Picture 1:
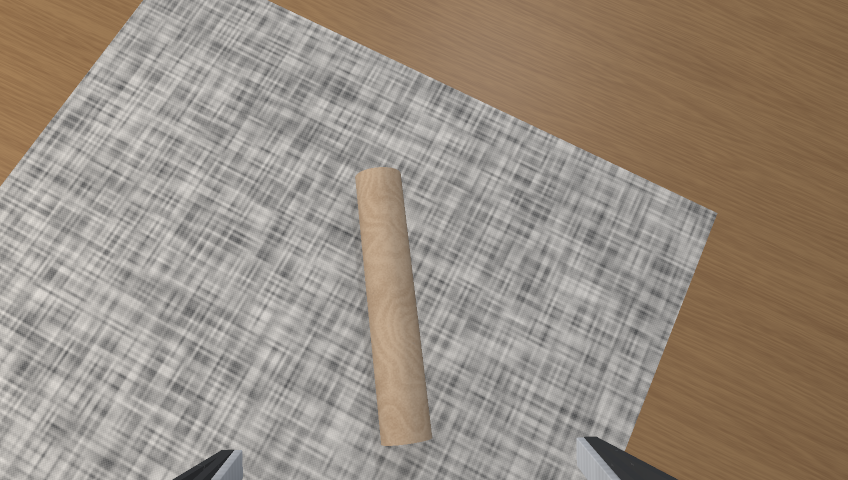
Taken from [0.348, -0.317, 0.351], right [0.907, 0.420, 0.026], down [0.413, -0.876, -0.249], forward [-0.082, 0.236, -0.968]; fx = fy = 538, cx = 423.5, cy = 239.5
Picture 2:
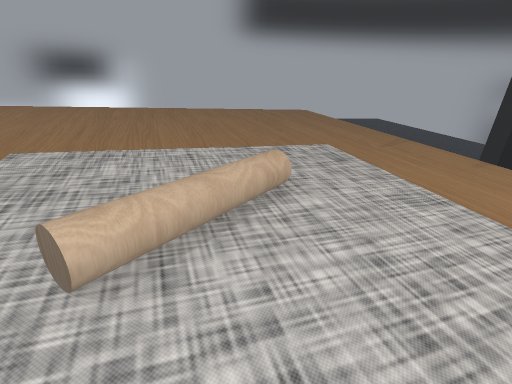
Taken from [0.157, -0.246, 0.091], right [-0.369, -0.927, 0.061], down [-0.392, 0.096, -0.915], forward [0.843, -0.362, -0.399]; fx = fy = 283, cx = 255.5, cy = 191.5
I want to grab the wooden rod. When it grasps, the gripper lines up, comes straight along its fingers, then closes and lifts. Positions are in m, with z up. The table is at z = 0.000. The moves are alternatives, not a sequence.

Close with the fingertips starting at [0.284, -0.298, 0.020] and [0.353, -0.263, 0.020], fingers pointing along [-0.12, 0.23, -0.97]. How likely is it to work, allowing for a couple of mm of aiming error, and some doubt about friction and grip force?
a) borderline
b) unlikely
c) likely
a

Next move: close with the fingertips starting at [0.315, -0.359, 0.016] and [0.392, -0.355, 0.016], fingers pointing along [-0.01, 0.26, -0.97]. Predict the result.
It slips out as the fingers close.

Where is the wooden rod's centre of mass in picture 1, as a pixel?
[391, 300]

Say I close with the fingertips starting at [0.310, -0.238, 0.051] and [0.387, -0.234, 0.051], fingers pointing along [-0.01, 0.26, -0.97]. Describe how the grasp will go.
The fingers miss it, and close on air.

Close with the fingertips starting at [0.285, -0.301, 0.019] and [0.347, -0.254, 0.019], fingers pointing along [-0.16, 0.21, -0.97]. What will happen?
It's held firmly, and lifts cleanly.

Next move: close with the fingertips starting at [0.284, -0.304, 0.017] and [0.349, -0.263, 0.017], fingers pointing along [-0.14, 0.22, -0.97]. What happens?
It's held firmly, and lifts cleanly.

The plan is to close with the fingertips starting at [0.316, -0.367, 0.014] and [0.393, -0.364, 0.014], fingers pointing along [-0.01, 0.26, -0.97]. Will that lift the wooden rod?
No.

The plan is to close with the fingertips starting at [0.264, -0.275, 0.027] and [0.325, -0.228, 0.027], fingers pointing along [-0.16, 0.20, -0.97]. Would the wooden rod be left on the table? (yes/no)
yes

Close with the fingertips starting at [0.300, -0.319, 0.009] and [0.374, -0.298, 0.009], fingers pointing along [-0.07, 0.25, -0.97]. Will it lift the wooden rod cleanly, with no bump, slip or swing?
Yes.
